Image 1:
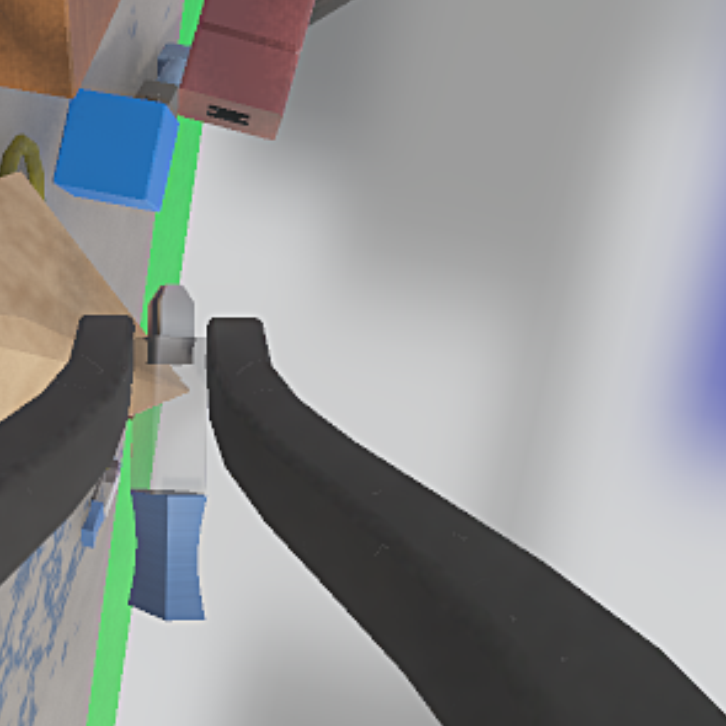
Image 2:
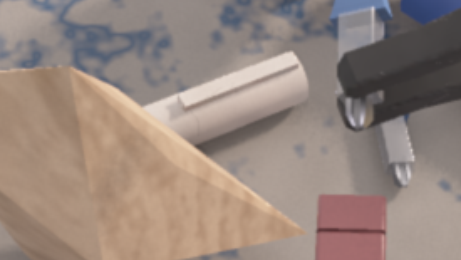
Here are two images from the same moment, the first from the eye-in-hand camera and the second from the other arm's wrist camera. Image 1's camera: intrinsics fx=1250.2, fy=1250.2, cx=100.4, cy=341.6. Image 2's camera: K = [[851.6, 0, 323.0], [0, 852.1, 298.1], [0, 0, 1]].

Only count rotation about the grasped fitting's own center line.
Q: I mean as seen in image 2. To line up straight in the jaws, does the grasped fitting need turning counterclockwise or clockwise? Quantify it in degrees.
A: clockwise, 22 degrees
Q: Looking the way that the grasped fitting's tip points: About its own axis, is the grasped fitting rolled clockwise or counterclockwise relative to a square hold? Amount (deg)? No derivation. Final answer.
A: clockwise, 22 degrees
